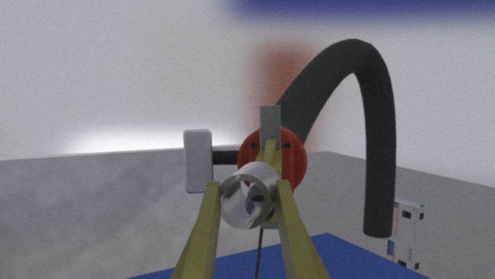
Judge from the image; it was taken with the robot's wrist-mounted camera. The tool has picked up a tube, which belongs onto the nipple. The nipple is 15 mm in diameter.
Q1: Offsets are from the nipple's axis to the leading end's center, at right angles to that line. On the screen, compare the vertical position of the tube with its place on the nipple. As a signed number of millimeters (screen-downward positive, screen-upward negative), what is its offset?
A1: -11.4 mm

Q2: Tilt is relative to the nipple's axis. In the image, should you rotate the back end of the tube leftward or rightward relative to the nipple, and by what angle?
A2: Rightward, 6°

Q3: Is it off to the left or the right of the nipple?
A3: left

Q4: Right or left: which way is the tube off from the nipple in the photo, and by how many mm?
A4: Left, 1.0 mm

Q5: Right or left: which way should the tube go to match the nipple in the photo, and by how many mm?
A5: Right, 1.0 mm
